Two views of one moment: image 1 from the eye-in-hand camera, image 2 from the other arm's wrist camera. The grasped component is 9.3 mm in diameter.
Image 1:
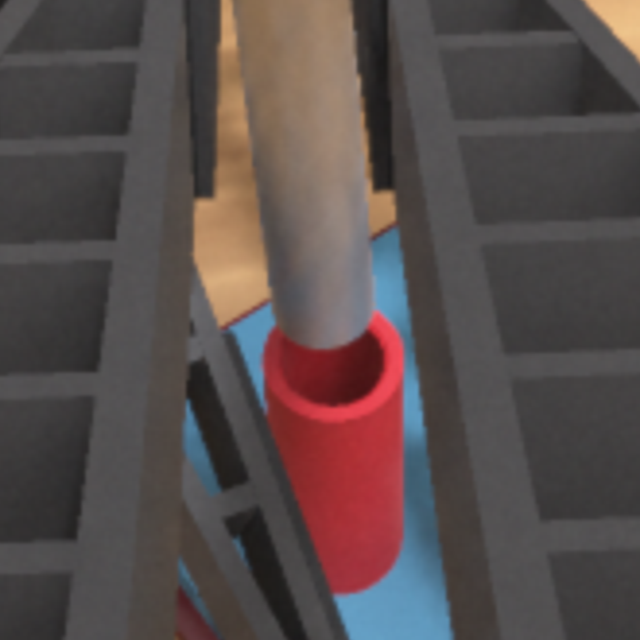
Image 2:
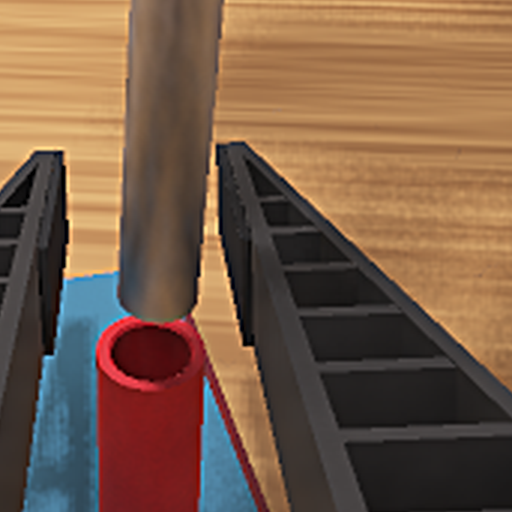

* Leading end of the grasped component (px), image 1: [323, 303]
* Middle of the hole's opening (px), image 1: [333, 358]
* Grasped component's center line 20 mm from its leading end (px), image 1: [309, 168]
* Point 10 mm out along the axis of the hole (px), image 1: [331, 295]
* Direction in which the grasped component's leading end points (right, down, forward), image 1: [0.08, 0.72, 0.69]
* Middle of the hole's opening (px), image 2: [150, 350]
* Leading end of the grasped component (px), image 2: [157, 295]
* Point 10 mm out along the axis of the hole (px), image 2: [151, 285]
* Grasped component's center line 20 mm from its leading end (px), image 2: [166, 152]
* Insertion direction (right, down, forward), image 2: [0.00, 0.84, 0.54]
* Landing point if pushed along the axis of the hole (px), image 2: [156, 352]
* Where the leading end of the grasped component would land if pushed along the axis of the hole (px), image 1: [325, 357]
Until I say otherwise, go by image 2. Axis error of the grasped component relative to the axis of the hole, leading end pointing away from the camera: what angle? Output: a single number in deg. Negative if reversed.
0.7
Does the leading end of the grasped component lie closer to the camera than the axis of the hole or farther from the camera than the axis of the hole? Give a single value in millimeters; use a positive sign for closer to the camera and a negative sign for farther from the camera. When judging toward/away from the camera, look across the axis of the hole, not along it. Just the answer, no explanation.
0.3
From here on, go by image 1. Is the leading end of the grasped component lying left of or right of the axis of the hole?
Left
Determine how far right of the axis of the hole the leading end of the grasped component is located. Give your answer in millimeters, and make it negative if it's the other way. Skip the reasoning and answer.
-0.7
